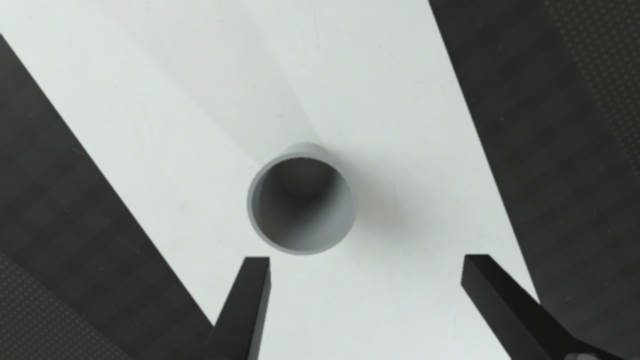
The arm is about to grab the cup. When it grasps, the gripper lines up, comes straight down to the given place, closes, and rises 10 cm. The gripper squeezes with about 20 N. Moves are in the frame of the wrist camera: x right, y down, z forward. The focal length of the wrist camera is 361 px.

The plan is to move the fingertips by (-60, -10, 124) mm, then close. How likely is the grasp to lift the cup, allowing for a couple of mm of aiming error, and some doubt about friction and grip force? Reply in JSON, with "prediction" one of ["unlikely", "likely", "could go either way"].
{"prediction": "could go either way"}
